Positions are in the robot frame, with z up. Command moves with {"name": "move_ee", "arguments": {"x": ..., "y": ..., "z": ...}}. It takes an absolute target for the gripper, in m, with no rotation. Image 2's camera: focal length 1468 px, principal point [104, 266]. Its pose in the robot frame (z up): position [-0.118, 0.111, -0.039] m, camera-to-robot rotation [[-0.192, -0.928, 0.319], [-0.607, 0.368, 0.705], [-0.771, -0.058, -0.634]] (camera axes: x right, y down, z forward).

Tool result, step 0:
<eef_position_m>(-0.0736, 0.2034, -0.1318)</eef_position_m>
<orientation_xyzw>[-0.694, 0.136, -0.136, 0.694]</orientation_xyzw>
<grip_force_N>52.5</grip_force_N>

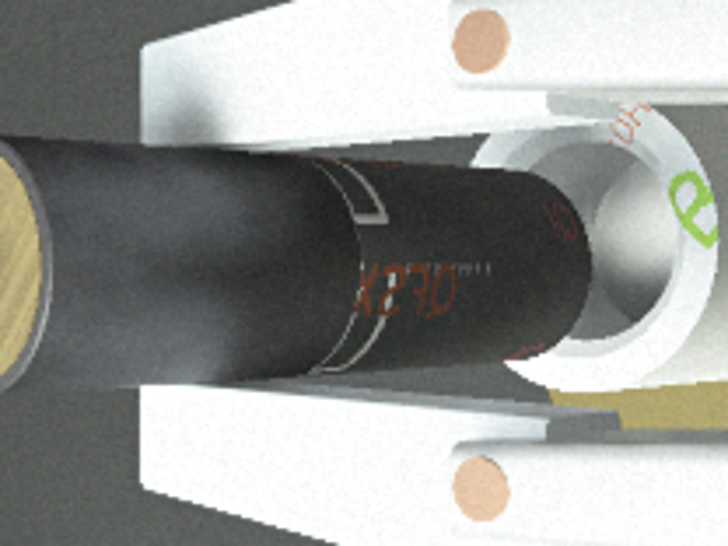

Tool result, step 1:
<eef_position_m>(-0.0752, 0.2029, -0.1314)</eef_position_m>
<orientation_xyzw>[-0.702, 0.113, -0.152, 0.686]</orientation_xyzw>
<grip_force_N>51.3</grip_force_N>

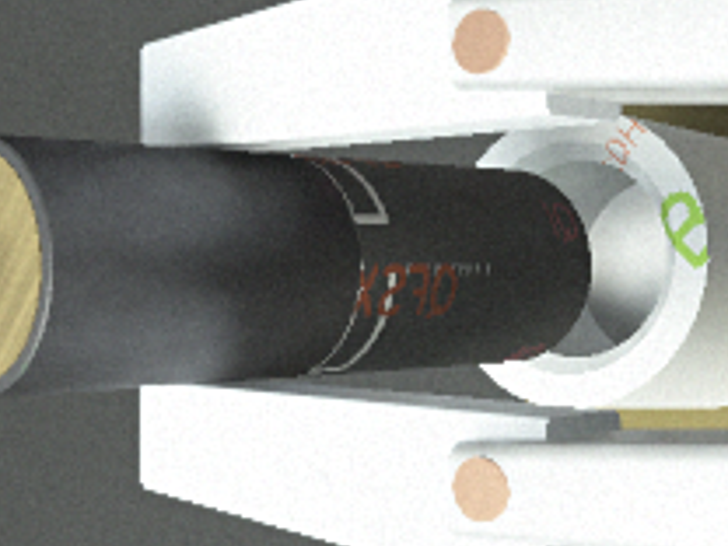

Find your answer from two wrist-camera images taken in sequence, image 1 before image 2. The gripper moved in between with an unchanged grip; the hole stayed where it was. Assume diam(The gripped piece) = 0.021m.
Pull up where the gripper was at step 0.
(-0.0736, 0.2034, -0.1318)

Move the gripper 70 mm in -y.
{"name": "move_ee", "arguments": {"x": -0.0752, "y": 0.1329, "z": -0.1314}}
